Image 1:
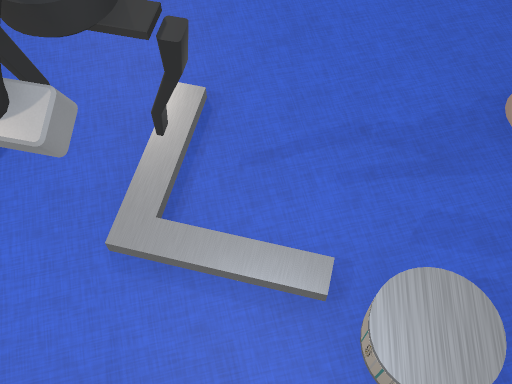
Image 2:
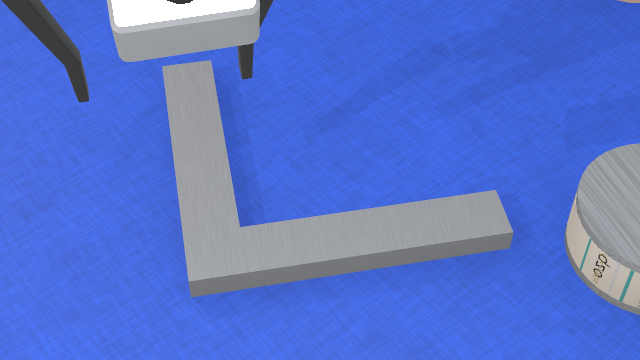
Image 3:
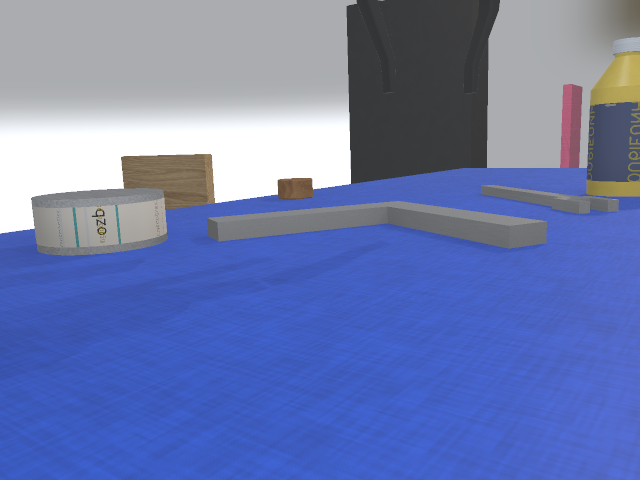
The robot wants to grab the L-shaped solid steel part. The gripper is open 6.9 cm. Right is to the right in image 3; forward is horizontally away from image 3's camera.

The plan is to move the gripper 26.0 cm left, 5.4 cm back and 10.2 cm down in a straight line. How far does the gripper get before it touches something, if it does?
About 17.5 cm
